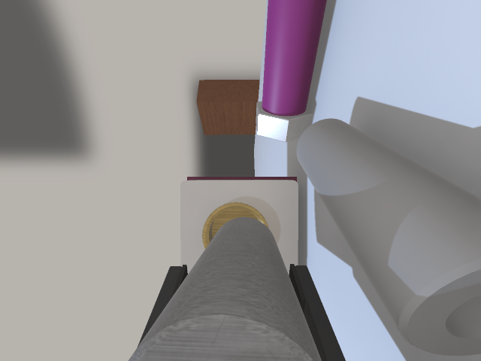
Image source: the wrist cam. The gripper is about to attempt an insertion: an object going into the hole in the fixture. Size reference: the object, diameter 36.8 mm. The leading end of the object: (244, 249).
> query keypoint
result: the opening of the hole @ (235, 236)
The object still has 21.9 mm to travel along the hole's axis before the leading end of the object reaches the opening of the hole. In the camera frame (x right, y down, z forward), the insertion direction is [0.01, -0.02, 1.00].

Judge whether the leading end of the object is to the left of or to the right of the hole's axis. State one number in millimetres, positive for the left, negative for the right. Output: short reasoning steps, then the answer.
Tip at (244, 249), hole at (235, 236)
Gap along the axis ≈ 21.9 mm
Pushed straight in, it lands at (243, 238)
Its miss has a component of 8.0 px to the right
Scale that way ≈ 1.48 px/mm
Offset = 8.0 / 1.48 = 5.4 mm
So: -5.4

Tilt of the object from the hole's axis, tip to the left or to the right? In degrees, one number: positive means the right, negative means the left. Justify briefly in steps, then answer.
Tip at (244, 249)
50 mm back along its center line: (238, 294)
If it were straight, that would be at (246, 297)
The difference has a component of 7.3 px to the left
At about 2.91 px/mm, that's 7.3 / 2.91 = 2.5 mm
Its back end leans asin(2.5 / 50) = 3° that way, so its tip points to the right
So: 3

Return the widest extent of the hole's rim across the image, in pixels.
55

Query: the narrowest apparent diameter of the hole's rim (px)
55

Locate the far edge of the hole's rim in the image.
(235, 263)

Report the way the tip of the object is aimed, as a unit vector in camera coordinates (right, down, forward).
[0.06, 0.00, 1.00]
